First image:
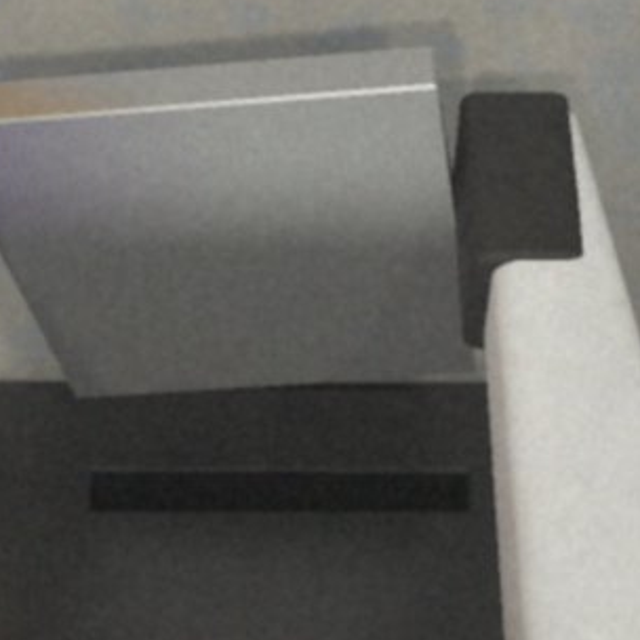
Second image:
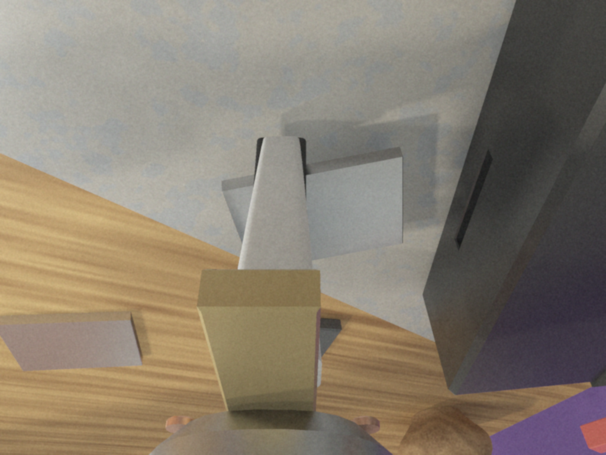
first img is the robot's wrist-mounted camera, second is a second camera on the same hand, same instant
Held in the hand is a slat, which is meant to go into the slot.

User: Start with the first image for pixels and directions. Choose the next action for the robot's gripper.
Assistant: Tilt the slat's tail end 8.3 degrees right, pivoting on its leading end. Shift the slat 3 mm towards the camera. Then push it straight in.
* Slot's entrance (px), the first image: (279, 489)
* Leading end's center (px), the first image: (274, 368)
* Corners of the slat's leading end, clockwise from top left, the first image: (79, 362), (474, 336), (476, 373), (77, 398)
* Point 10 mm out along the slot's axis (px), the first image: (279, 440)
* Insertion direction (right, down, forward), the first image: [0.00, 0.54, 0.84]
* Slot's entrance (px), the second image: (471, 202)
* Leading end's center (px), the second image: (401, 199)
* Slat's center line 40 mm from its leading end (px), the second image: (247, 228)
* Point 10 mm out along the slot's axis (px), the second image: (432, 205)
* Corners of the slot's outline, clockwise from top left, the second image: (486, 147), (491, 159), (458, 249), (454, 238)
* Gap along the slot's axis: 17 mm
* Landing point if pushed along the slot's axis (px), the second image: (467, 194)
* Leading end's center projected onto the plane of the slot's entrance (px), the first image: (274, 456)
